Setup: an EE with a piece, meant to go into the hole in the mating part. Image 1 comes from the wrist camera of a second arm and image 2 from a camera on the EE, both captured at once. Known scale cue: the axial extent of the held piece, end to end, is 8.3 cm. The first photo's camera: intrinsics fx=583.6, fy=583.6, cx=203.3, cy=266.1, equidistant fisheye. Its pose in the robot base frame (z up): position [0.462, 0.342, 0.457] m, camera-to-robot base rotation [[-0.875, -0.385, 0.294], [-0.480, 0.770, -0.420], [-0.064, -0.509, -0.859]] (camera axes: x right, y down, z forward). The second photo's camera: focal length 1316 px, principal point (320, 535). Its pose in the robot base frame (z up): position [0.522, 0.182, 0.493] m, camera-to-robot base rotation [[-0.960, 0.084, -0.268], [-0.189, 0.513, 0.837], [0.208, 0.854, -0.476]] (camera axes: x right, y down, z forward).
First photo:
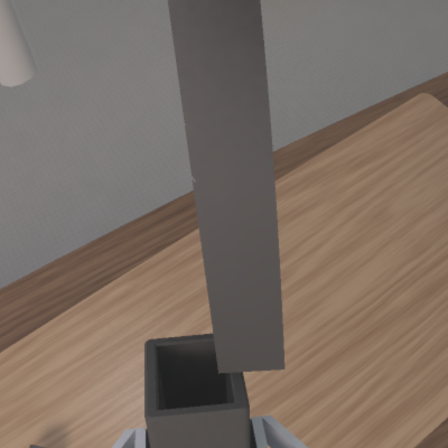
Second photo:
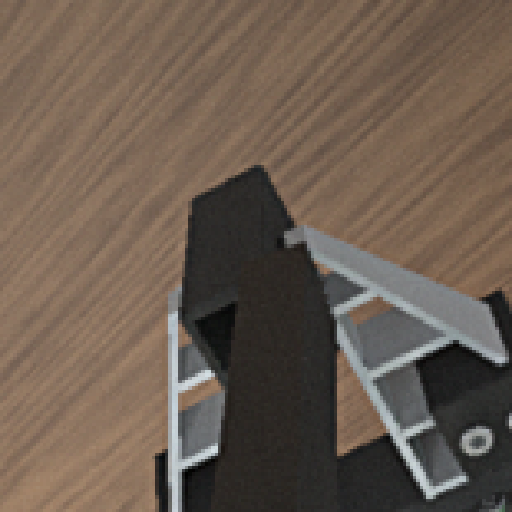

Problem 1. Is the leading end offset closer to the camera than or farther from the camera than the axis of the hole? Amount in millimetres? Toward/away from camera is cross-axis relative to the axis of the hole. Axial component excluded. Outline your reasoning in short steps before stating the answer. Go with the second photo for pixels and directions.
The second photo: leading end at (289, 291), hole at (249, 344)
The first photo: leading end at (251, 342), hole at (193, 371)
Let g be the gap along the axis, d the offset away from the second photo's camera, and s the offset to the right in the second photo
s ≈ 5.6 mm
In the second photo it looks -7.0 mm out along the axis: 0.45 g + 0.89 d - 0.03 s = -7.0
In the first photo it looks 3.2 mm out along the axis: 0.75 g - 0.59 d - 0.31 s = 3.2
Solving: g = 0.4 mm, d = -7.9 mm
Answer: Closer, 7.9 mm
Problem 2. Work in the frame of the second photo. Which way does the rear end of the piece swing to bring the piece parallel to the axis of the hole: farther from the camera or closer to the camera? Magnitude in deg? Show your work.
Leading end at (289, 291)
30 mm back along its center line: (283, 407)
If it were straight, that would be at (295, 401)
The difference has a component of 5.8 px farther from the camera
At about 7.7 px/mm, that's 5.8 / 7.7 = 0.8 mm
Its rear end leans asin(0.8 / 30) = 2° that way, so its leading end points closer to the camera
Answer: Closer, 2°
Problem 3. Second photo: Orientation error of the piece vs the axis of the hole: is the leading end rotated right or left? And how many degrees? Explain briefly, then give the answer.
Leading end at (289, 291)
30 mm back along its center line: (283, 407)
If it were straight, that would be at (295, 401)
The difference has a component of 12.6 px left
At about 8.76 px/mm, that's 12.6 / 8.76 = 1.4 mm
Its rear end leans asin(1.4 / 30) = 3° that way, so its leading end points right
Answer: Right, 3°
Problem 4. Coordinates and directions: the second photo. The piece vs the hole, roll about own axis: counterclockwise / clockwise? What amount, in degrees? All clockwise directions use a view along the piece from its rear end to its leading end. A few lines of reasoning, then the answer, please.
Across its leading end, its midline runs from (258, 301) to (321, 281)
Matched to the hole, that would run from (260, 305) to (319, 277)
So it's rolled about 8° clockwise
Answer: Clockwise, 8°
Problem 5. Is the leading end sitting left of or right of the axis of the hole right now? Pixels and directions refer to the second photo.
Right
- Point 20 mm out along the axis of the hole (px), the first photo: (180, 242)
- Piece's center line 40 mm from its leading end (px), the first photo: (223, 56)
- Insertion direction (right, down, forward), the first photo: [0.06, 0.85, 0.52]
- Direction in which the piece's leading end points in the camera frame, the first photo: [0.12, 0.84, 0.53]
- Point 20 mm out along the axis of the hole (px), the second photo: (248, 417)
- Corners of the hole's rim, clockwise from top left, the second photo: (194, 321), (257, 289), (302, 366), (241, 396)
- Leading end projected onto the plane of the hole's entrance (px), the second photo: (289, 290)
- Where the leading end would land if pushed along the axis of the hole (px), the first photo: (251, 344)
